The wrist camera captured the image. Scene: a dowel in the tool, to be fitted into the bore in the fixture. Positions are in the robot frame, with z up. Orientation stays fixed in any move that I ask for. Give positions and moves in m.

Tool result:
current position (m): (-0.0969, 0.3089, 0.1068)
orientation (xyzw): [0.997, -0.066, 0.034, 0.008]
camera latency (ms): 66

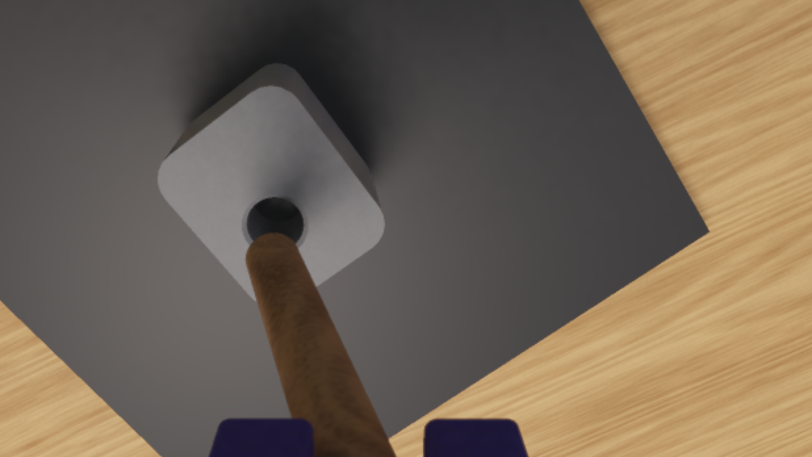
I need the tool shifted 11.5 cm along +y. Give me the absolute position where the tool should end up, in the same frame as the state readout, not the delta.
(-0.0969, 0.4239, 0.1068)
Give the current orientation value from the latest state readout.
[0.997, -0.066, 0.034, 0.008]
